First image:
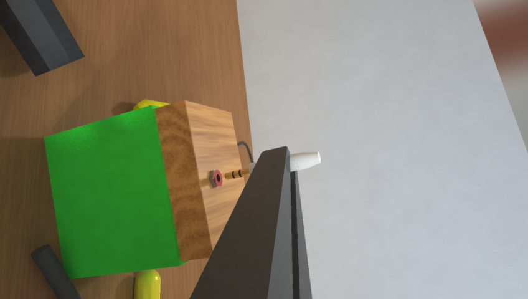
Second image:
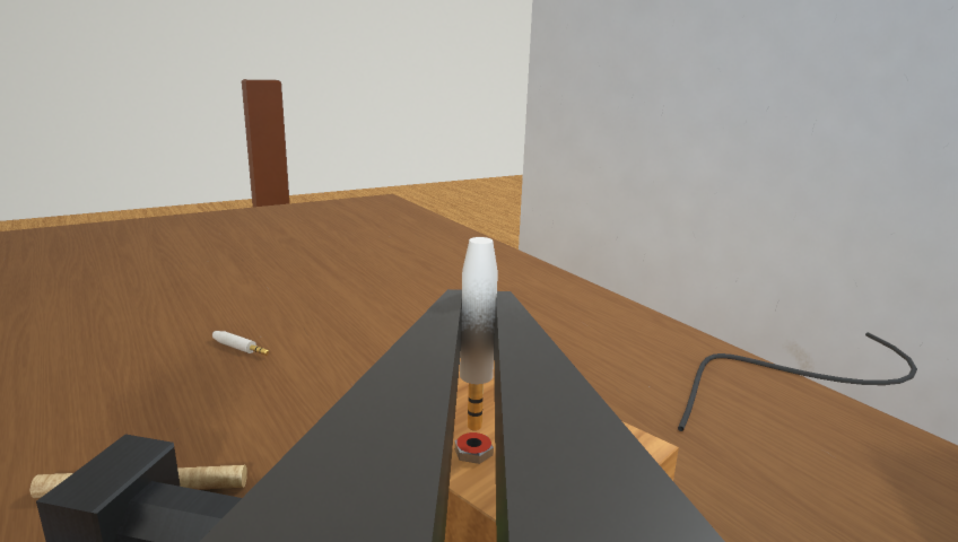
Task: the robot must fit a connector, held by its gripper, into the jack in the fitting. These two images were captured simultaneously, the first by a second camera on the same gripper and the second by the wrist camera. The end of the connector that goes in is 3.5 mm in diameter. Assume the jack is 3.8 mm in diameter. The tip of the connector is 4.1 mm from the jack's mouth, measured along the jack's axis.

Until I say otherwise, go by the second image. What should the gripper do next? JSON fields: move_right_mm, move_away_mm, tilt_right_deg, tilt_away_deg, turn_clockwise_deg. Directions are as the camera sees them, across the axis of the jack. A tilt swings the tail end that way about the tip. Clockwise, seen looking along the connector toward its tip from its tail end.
{"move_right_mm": 0.0, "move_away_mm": -0.1, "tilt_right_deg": 0, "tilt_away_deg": 0, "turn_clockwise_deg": 0}
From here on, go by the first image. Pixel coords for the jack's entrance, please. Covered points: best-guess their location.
(218, 178)
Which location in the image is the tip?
(225, 176)
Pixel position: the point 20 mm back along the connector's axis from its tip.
(263, 168)
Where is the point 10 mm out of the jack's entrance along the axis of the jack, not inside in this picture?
(236, 174)
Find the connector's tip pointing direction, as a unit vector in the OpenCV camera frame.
[-0.93, 0.21, 0.31]
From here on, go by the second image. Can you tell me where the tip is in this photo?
(474, 427)
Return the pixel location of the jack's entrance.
(474, 442)
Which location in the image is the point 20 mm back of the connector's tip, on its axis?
(477, 352)
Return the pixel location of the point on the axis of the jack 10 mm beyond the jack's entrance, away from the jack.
(475, 406)
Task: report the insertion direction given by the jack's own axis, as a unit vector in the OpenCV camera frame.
[-0.03, 0.95, 0.32]
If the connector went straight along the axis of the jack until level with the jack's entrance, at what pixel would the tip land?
(474, 442)
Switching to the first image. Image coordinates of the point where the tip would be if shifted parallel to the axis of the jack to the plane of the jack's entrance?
(218, 178)
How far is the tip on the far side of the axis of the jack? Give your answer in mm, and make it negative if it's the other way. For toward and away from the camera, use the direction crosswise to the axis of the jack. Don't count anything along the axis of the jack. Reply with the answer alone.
0.1
